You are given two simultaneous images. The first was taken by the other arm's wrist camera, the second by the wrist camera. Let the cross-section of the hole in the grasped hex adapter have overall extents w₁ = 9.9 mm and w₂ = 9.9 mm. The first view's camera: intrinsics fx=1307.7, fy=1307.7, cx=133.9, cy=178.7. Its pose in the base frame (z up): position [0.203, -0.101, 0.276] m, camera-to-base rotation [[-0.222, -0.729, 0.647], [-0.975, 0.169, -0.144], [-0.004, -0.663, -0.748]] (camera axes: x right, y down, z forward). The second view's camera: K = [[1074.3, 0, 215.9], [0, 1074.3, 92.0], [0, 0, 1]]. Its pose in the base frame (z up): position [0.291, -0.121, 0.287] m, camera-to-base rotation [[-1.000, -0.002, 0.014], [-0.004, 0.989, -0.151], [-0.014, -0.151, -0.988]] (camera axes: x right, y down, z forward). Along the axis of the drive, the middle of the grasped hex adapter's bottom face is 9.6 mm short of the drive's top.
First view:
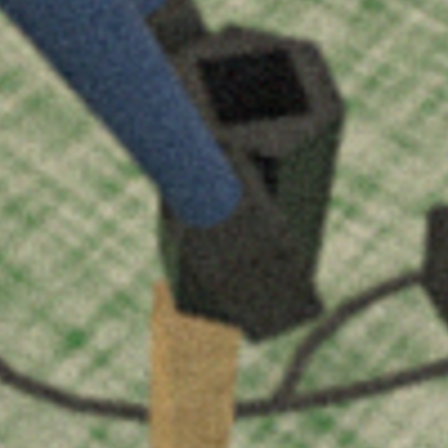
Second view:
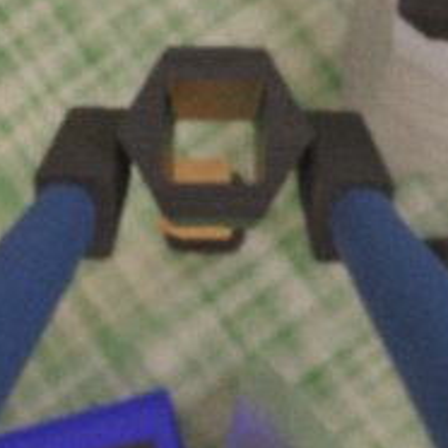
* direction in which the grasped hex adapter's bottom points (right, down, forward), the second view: [0.00, 0.16, 0.99]
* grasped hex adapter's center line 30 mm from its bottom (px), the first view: [252, 92]
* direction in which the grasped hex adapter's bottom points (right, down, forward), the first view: [0.00, 0.65, 0.76]
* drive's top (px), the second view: [194, 194]
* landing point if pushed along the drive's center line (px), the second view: [215, 166]
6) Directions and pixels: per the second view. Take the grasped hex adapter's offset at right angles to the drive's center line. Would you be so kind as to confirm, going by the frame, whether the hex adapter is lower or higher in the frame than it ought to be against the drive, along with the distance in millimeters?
Higher, 3.7 mm
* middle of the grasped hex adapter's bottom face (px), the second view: [214, 160]
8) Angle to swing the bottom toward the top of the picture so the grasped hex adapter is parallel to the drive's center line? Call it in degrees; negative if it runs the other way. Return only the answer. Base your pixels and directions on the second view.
0
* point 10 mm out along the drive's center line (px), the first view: [198, 255]
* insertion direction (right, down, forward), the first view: [0.00, 0.66, 0.75]
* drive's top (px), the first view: [196, 304]
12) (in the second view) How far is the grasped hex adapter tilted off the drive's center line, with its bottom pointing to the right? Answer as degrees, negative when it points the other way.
-1
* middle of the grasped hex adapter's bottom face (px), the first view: [234, 269]
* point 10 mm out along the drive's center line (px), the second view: [192, 189]
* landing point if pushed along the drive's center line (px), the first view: [230, 316]
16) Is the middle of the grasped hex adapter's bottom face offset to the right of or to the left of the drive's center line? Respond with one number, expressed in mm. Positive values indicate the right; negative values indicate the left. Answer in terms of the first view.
4.3
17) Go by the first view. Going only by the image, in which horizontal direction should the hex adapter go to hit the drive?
Leftward
